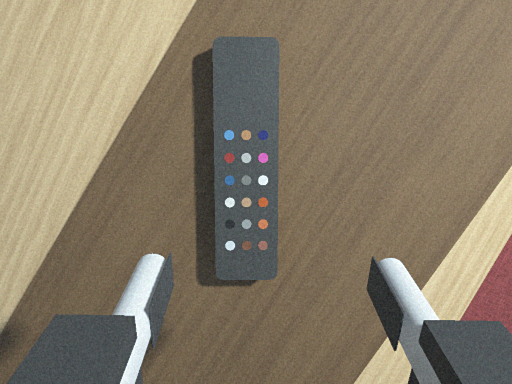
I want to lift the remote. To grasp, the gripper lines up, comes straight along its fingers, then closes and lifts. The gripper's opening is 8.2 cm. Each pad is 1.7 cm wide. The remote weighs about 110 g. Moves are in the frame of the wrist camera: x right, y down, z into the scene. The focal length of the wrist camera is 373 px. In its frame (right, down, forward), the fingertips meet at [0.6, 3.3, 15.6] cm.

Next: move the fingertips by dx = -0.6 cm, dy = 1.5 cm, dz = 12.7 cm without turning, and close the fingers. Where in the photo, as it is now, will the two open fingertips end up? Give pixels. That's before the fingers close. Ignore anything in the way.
[202, 254] and [310, 256]

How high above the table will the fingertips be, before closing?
1.0 cm

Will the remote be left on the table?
No

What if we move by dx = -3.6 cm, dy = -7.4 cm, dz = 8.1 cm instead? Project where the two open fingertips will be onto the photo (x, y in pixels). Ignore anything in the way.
[144, 125] and [273, 128]

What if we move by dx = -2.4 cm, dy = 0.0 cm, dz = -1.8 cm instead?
[96, 279] and [318, 283]

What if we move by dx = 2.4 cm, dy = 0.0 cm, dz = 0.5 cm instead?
[231, 267] and [421, 270]

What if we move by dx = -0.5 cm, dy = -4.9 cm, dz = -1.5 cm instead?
[151, 148] and [368, 153]

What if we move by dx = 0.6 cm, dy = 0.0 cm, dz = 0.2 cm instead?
[187, 268] and [380, 271]

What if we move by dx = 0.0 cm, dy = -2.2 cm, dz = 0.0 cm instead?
[172, 215] and [369, 219]

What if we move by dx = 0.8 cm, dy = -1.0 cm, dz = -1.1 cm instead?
[186, 249] and [397, 253]

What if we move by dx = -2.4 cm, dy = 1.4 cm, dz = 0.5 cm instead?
[119, 298] and [309, 301]
